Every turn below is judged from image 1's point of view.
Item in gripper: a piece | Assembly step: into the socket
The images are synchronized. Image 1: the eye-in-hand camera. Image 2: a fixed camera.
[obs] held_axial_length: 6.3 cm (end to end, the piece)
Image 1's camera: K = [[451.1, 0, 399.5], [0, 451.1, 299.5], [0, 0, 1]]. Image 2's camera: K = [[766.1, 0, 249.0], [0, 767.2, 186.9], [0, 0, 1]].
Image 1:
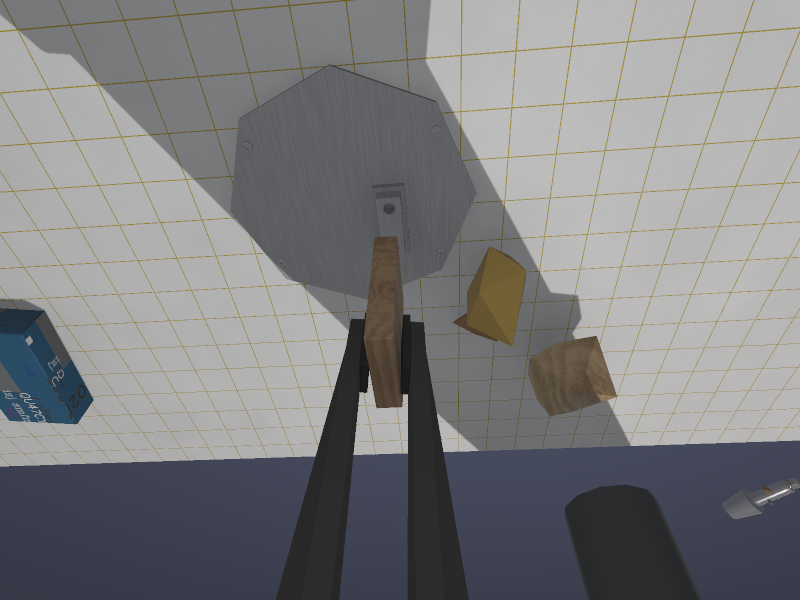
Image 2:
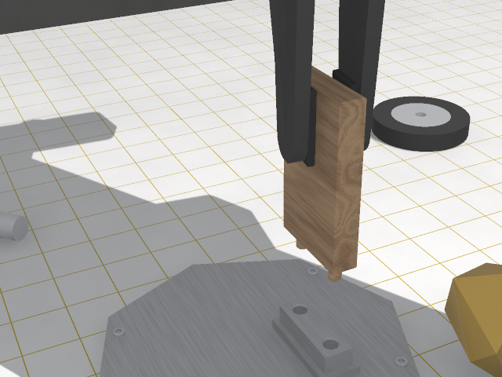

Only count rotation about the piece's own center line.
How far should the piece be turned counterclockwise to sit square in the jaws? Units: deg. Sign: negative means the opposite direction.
-8.0
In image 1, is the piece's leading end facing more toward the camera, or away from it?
away
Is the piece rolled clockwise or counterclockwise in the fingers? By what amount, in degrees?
counterclockwise, 8.0°
